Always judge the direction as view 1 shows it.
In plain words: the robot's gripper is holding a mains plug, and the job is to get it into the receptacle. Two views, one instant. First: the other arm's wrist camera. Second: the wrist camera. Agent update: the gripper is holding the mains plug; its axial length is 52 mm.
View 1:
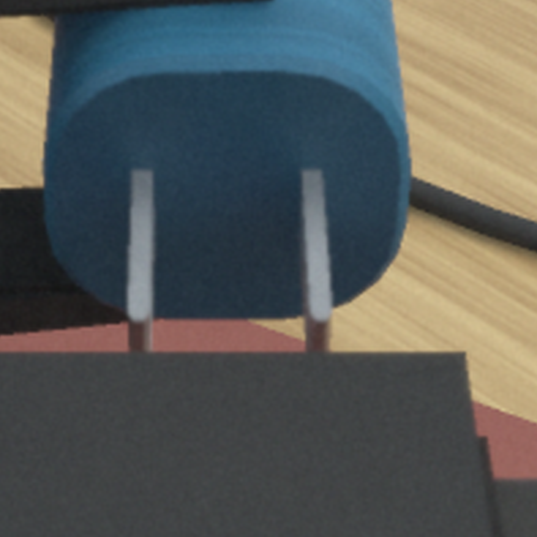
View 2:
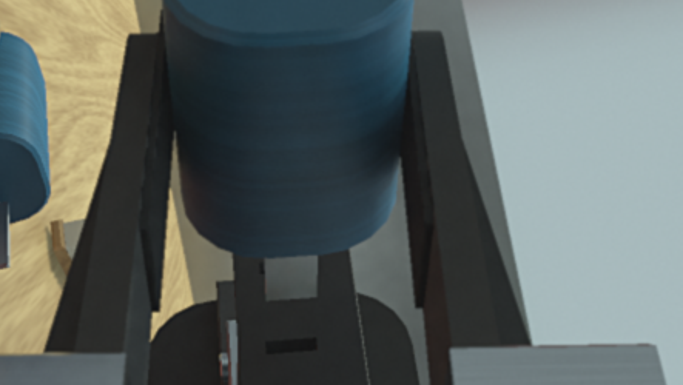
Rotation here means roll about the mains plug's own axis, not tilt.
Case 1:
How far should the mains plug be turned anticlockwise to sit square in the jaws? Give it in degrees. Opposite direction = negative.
+4
